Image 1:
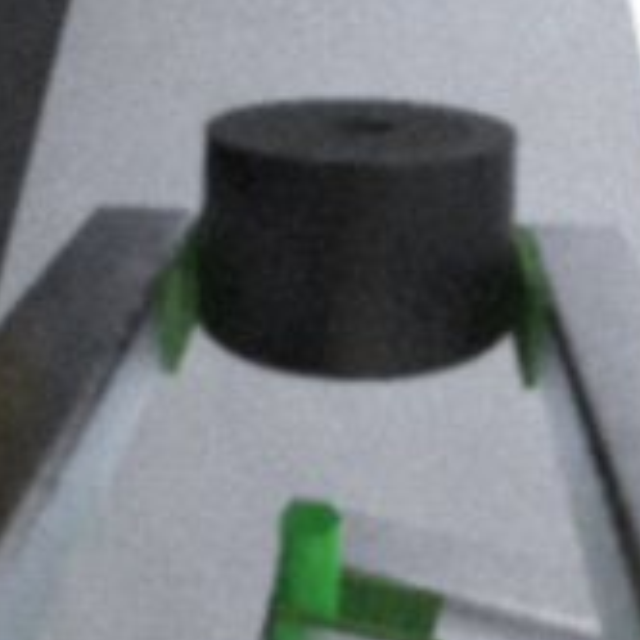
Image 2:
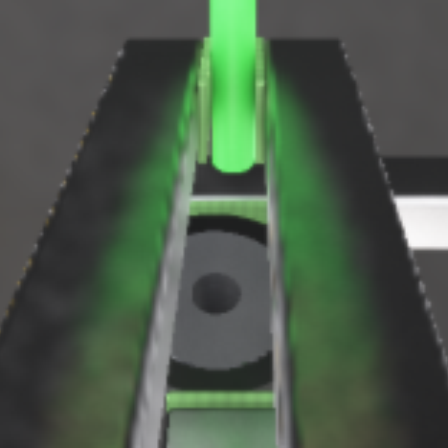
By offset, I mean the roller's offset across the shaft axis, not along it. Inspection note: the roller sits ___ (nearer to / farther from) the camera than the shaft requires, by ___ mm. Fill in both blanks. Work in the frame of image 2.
Nearer to, 3.9 mm

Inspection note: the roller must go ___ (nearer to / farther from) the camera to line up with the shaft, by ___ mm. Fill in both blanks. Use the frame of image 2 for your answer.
Farther from, 3.9 mm

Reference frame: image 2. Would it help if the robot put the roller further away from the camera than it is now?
Yes

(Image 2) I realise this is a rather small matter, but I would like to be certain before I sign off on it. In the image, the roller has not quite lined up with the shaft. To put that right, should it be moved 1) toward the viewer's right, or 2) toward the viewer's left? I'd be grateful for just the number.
1

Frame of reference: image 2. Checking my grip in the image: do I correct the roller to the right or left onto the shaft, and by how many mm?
Right, 3.0 mm

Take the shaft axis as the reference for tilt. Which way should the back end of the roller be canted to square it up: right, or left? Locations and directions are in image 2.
It should be canted right.
